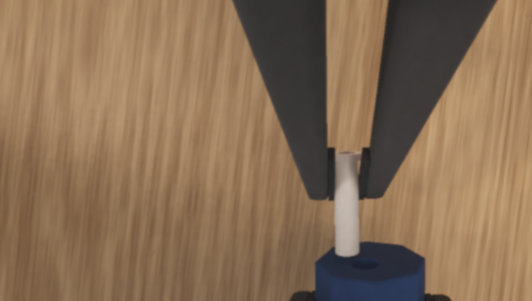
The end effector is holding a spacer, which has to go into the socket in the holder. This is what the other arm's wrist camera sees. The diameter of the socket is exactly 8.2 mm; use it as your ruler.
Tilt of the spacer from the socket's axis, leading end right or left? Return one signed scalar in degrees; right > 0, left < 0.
0
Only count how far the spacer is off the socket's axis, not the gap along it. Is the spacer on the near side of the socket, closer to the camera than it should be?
No
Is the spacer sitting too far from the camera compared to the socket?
Yes
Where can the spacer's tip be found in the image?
[347, 251]
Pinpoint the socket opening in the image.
[365, 263]
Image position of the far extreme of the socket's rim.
[364, 258]
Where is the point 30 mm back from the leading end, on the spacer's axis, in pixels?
[346, 156]
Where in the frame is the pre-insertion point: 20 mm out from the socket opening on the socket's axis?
[365, 198]
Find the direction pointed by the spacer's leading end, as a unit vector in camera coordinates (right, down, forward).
[0.01, 0.99, 0.11]
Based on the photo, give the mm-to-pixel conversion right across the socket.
3.3
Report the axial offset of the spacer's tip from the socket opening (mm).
2.5 mm
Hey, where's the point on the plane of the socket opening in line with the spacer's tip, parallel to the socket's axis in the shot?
[347, 259]
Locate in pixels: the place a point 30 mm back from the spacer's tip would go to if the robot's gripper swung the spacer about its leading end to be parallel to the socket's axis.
[346, 155]
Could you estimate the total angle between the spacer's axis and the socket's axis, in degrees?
1 deg
